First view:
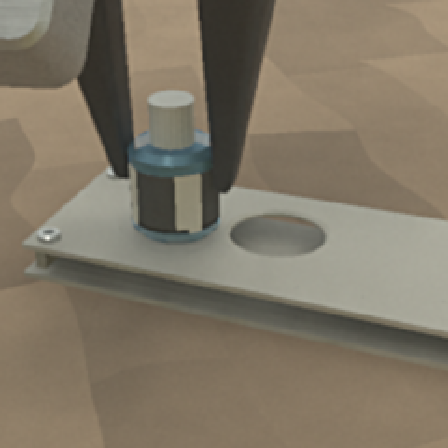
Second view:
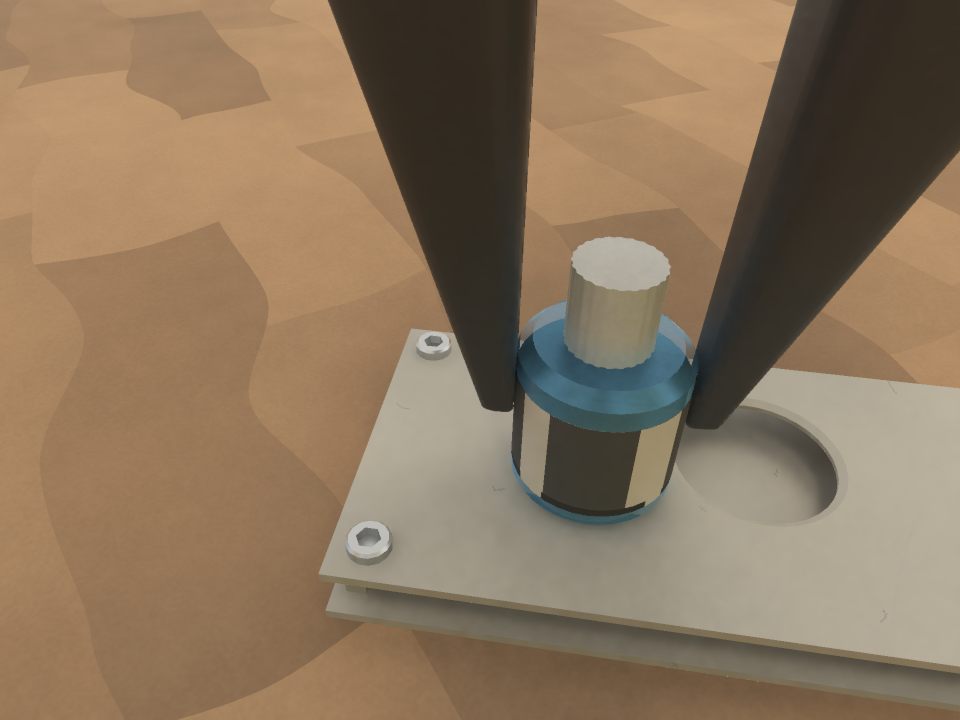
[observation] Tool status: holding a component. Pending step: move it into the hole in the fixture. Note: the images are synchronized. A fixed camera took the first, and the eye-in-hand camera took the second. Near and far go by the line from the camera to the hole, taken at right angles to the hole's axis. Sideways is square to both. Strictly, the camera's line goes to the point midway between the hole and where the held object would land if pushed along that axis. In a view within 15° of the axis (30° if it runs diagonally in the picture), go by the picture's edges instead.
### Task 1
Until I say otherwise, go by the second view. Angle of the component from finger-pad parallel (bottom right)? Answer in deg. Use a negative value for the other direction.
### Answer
0
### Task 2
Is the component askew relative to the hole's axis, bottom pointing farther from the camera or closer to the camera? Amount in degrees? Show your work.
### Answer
If it were straight, the component would be seen about 43° from end-on
It's seen about 42° from end-on
Its top leans 43 - 42 = 1° closer to the camera, so its bottom points farther from the camera
So: 1° farther
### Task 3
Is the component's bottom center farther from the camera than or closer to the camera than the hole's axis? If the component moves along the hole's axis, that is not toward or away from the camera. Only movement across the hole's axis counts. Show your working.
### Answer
The second view: bottom at (588, 468), hole at (755, 456)
The first view: bottom at (176, 226), hole at (277, 232)
Let g be the gap along the axis, d the offset away from the second view's camera, and s the offset to the right in the second view
s ≈ -23.7 mm
In the second view it looks -10.4 mm out along the axis: 0.74 g + 0.67 d + 0.08 s = -10.4
In the first view it looks -27.0 mm across the axis (right is positive): 0.5 d + 0.87 s = -27.0
Solving: g = 0.1 mm, d = -12.8 mm
So: Closer
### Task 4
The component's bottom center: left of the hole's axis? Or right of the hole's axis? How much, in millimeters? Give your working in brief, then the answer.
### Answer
Bottom at (588, 468), hole at (755, 456)
Gap along the axis ≈ 0.4 mm
Pushed straight in, it lands at (588, 470)
Its miss has a component of 157.9 px left
Scale that way ≈ 6.66 px/mm
Offset = 157.9 / 6.66 = 23.7 mm
So: 23.7 mm left
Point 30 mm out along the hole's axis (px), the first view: (277, 128)
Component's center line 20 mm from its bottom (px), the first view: (173, 159)
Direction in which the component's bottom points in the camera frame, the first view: [0.09, 0.94, 0.33]
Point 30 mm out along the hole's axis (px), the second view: (810, 299)
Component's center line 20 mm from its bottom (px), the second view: (603, 370)
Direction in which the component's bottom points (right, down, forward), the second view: [-0.02, 0.77, 0.64]
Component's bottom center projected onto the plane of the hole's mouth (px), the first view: (176, 227)
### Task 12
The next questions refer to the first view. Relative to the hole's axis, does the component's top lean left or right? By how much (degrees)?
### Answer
1° left
